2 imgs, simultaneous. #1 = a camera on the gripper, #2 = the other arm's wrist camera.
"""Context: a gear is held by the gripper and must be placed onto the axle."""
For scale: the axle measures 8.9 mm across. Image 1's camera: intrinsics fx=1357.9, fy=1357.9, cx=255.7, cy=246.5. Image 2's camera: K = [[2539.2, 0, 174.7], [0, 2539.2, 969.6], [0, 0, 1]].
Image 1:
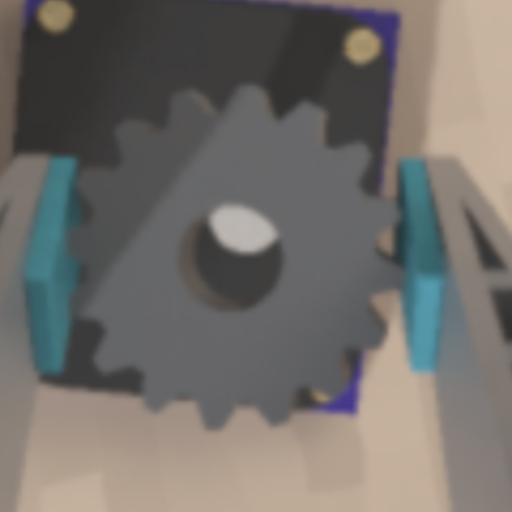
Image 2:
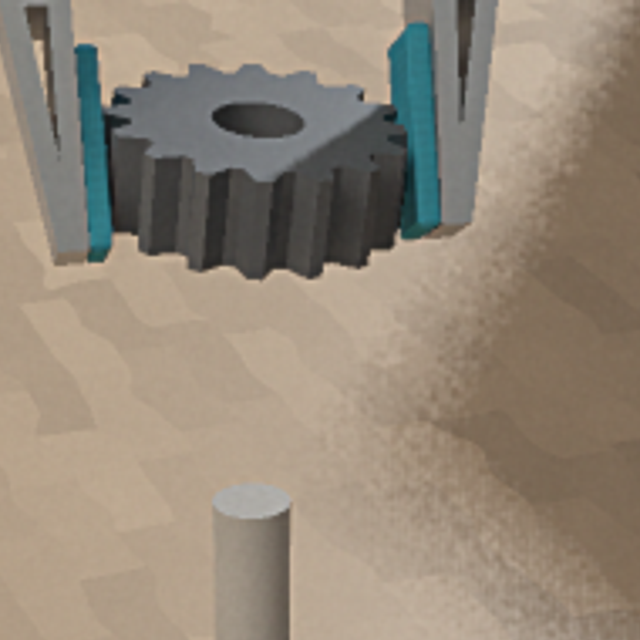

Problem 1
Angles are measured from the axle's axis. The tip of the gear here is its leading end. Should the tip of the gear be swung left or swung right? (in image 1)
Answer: It should be swung left.
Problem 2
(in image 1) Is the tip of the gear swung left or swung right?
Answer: It's swung right.
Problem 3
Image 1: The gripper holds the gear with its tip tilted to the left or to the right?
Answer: The tip is tilted to the right.
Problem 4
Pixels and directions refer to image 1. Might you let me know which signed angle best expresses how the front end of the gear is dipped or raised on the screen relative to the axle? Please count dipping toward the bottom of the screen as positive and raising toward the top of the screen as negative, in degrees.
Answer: +3°
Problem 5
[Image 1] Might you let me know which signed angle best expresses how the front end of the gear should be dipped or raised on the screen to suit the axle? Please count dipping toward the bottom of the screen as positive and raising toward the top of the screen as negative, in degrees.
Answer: -3°
